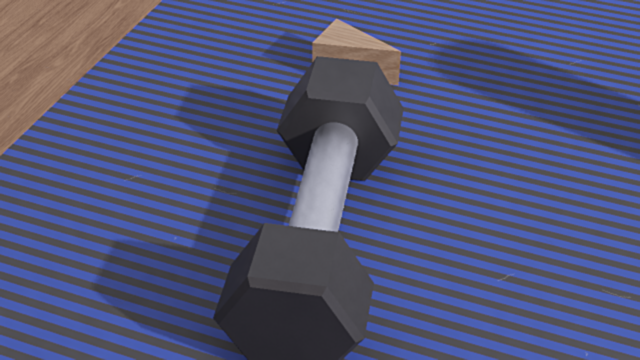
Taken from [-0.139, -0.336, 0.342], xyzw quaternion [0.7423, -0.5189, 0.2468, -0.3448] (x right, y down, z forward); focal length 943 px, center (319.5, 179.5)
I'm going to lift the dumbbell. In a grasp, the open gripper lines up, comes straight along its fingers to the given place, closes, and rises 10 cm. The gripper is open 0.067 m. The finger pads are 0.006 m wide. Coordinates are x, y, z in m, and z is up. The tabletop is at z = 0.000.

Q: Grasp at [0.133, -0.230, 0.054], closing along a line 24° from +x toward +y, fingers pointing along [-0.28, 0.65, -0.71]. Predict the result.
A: It slips out of the fingers as they lift.
